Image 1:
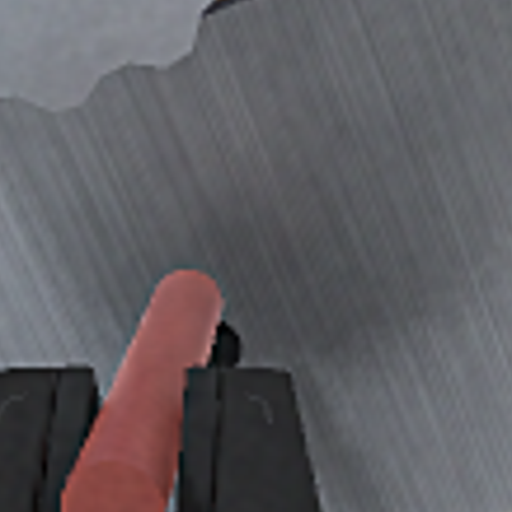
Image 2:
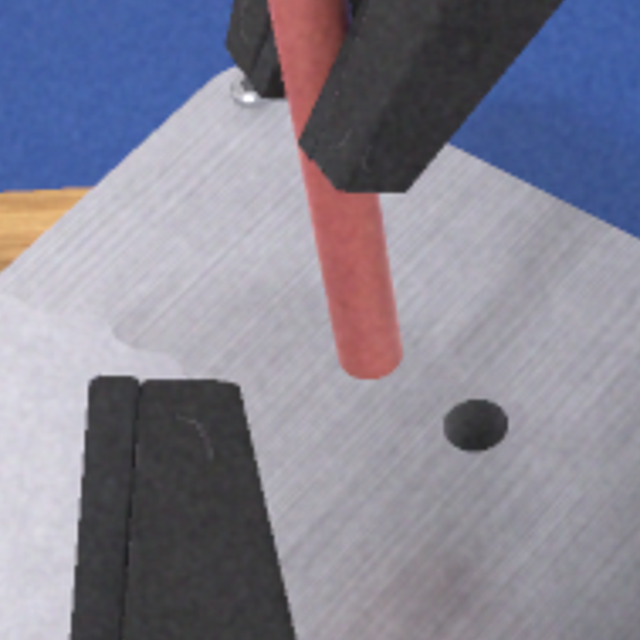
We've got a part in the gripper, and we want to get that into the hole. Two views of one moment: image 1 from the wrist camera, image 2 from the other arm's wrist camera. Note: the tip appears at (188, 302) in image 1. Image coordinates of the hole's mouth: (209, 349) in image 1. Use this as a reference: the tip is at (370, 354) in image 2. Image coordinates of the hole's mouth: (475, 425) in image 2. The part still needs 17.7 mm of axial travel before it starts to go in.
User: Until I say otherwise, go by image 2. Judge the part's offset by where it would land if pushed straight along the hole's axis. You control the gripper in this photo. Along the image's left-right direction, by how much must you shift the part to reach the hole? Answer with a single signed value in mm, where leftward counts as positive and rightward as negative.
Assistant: -8.5 mm
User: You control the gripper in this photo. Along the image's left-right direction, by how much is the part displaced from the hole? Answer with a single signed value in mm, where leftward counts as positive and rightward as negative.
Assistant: +8.5 mm
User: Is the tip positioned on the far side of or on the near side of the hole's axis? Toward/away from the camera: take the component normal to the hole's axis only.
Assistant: Near side
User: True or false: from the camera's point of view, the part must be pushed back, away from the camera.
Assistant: True
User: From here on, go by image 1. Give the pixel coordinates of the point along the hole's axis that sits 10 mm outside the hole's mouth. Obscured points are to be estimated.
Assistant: (200, 380)
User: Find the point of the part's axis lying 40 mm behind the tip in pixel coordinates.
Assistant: (123, 479)
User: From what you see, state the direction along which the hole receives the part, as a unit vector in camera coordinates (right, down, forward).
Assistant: [0.01, -0.35, 0.94]
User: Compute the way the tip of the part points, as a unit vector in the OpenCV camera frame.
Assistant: [0.00, -0.35, 0.94]
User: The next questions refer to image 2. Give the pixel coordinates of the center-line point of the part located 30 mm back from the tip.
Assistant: (327, 106)
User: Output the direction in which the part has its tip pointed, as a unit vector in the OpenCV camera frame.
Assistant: [0.14, 0.57, 0.81]
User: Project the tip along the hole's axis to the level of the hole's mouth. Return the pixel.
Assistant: (391, 470)
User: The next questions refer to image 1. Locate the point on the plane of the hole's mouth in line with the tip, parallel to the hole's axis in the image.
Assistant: (206, 255)
